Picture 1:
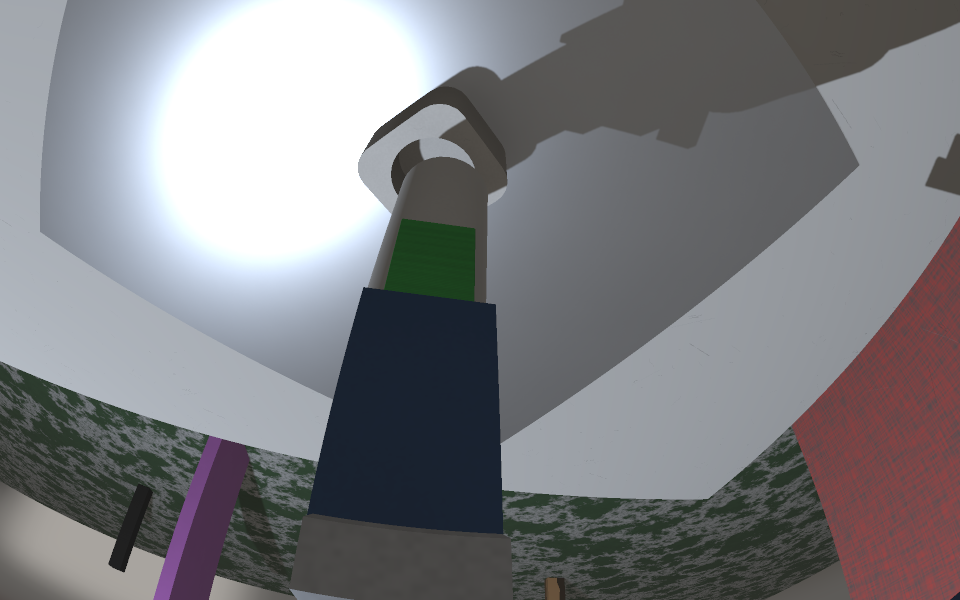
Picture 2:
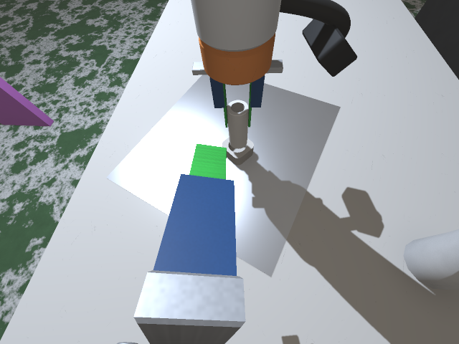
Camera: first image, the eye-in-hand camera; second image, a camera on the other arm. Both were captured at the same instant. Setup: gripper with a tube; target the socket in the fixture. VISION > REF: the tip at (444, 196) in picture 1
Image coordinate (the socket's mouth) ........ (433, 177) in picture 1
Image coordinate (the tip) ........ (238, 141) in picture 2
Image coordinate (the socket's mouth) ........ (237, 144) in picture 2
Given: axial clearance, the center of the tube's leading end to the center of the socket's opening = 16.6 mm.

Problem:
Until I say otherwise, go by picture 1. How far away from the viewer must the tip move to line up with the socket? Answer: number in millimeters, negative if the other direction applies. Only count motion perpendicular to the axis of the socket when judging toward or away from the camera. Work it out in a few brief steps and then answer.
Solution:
Picture 1: tip at (444, 196), socket at (433, 177)
Picture 2: tip at (238, 141), socket at (237, 144)
Let g be the gap along the axis, d the offset away from picture 1's camera, and s the offset to the right in picture 1
s ≈ 5.1 mm
In picture 1 it looks 5.4 mm out along the axis: 0.45 g + 0.89 d - 0.03 s = 5.4
In picture 2 it looks 5.5 mm out along the axis: 0.59 g + 0.07 d - 0.8 s = 5.5
Solving: g = 16.5 mm, d = -2.1 mm
=> 2.1

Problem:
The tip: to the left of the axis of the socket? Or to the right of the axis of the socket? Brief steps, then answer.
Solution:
Tip at (444, 196), socket at (433, 177)
Gap along the axis ≈ 16.6 mm
Pushed straight in, it lands at (448, 174)
Its miss has a component of 14.1 px to the right
Scale that way ≈ 2.76 px/mm
Offset = 14.1 / 2.76 = 5.1 mm
=> right

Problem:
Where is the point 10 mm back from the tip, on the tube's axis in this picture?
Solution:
(441, 211)

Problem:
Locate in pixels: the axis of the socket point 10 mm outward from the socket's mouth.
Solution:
(430, 189)

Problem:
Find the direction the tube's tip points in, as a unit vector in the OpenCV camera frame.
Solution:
[0.02, -0.66, 0.76]

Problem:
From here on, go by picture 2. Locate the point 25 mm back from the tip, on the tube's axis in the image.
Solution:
(238, 131)

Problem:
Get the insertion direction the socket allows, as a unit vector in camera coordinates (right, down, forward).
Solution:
[0.05, 0.47, 0.88]

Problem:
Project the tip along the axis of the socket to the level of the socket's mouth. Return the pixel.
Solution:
(238, 147)
